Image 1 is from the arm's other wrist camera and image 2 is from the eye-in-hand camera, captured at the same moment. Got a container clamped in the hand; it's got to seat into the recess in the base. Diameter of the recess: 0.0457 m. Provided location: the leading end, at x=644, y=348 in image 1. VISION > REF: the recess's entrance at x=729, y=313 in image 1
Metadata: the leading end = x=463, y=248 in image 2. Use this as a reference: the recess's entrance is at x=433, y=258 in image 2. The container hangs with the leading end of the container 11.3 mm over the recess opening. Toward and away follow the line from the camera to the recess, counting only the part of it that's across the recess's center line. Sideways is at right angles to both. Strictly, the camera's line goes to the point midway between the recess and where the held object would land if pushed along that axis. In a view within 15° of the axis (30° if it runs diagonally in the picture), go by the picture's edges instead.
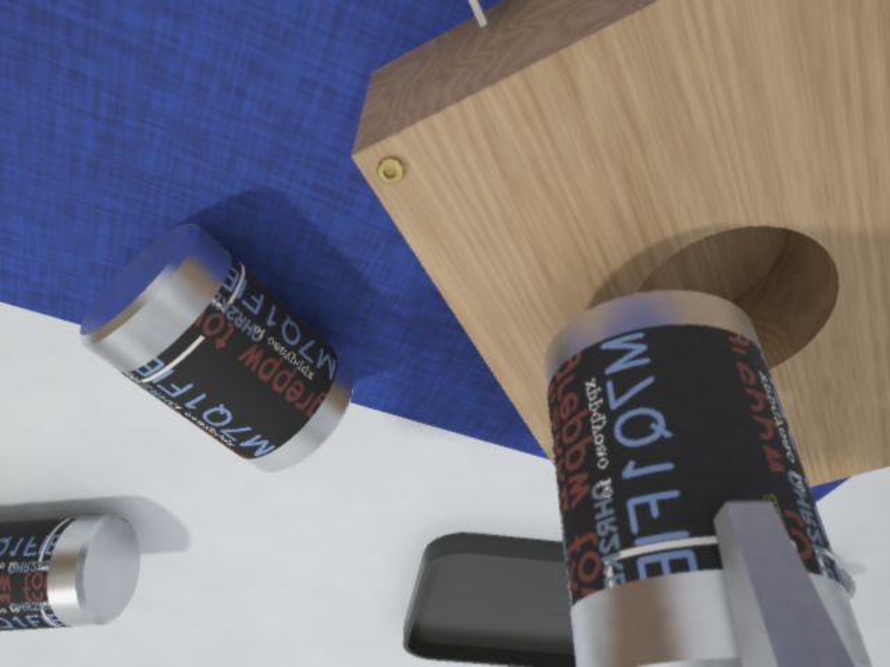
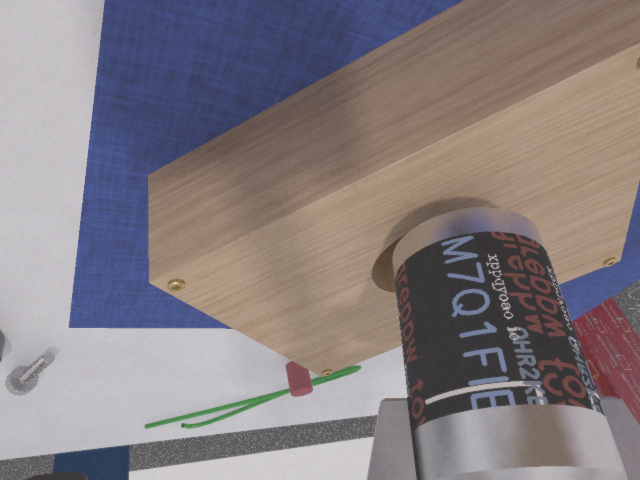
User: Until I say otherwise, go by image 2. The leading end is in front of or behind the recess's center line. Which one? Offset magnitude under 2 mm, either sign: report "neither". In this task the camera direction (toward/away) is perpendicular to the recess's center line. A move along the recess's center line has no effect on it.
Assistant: in front

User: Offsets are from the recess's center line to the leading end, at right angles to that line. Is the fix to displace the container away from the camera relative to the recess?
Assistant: Yes

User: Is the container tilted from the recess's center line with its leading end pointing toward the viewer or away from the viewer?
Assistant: away

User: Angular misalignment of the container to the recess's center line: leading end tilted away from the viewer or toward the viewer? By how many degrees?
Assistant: 6° away

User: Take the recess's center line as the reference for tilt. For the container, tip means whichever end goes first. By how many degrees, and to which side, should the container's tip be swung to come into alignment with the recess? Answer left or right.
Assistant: 11 degrees, left

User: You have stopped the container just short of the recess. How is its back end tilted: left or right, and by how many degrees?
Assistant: Left, 11°

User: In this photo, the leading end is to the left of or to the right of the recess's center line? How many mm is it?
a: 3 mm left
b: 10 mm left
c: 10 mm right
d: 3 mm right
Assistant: c
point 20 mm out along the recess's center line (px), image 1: x=762, y=375
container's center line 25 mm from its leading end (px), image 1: x=668, y=455
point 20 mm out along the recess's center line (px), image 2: x=455, y=308
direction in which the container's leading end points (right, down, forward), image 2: [0.00, -0.81, 0.59]
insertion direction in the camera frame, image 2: [-0.22, -0.79, 0.58]
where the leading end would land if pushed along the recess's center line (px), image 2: x=448, y=220
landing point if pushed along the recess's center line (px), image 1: x=633, y=314
